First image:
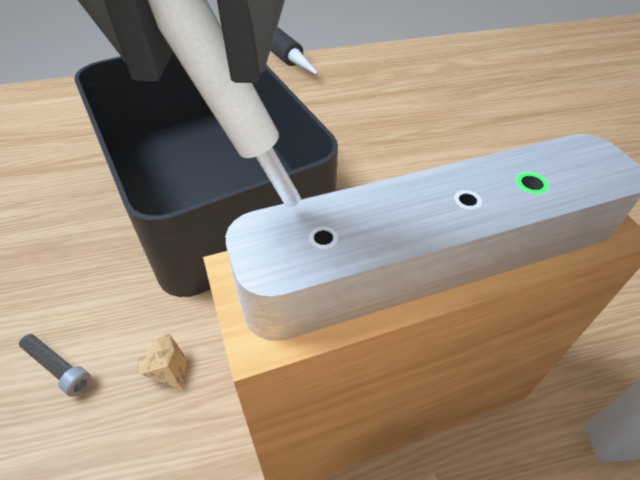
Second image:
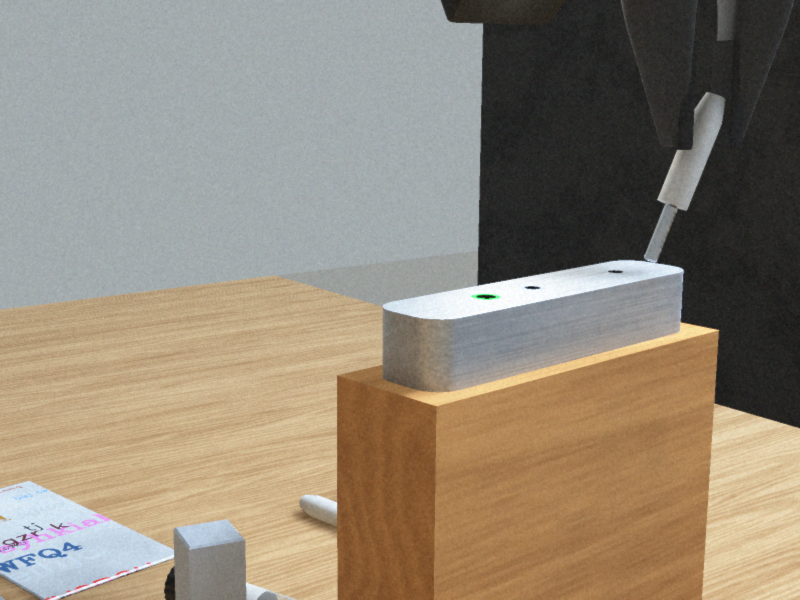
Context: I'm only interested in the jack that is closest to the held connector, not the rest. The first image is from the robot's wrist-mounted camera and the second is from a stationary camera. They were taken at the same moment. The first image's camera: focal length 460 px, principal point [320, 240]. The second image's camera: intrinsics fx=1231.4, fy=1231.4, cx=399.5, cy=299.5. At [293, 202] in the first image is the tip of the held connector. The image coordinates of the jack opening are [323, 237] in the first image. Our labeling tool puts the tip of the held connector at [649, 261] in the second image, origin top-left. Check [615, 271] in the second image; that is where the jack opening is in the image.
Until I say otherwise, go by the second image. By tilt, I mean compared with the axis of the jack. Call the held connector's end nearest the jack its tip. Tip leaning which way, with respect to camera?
Toward the camera.
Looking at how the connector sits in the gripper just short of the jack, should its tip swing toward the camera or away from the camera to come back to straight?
Its tip should swing 11° away from the camera.
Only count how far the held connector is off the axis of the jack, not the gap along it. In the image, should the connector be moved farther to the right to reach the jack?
No
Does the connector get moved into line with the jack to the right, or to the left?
left
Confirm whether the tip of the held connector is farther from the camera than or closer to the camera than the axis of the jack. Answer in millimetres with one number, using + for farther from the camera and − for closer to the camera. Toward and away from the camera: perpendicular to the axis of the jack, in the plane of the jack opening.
-2.2
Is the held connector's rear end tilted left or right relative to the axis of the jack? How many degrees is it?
19° right
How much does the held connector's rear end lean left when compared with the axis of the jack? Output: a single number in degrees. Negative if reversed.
-19
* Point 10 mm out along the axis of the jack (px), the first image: [324, 206]
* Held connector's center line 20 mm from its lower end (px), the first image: [253, 135]
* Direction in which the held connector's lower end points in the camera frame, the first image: [0.37, 0.63, 0.68]
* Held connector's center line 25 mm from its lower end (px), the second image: [680, 183]
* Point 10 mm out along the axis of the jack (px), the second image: [617, 239]
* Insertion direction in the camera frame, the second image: [-0.01, 0.98, 0.21]
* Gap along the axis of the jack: 4.1 mm
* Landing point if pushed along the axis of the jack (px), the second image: [648, 274]
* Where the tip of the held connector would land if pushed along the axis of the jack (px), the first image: [294, 214]
